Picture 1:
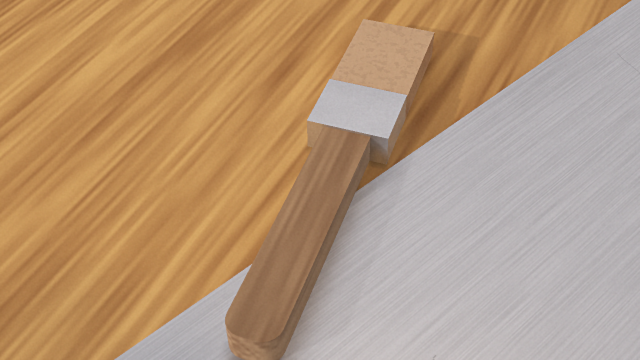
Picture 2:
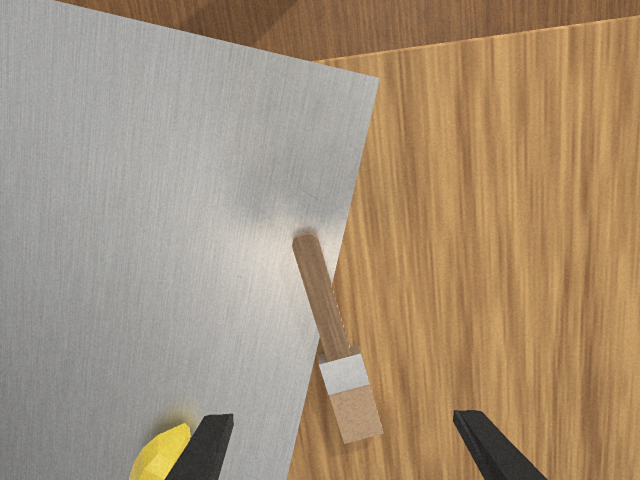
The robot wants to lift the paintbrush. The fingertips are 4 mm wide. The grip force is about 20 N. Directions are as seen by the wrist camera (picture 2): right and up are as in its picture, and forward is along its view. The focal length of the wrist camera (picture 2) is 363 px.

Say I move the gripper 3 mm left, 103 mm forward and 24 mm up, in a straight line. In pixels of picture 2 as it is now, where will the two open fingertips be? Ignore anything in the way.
(270, 291) and (383, 290)

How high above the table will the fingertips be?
47 mm

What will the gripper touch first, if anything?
Nothing

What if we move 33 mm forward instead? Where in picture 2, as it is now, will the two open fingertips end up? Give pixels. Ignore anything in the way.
(253, 377) and (422, 374)
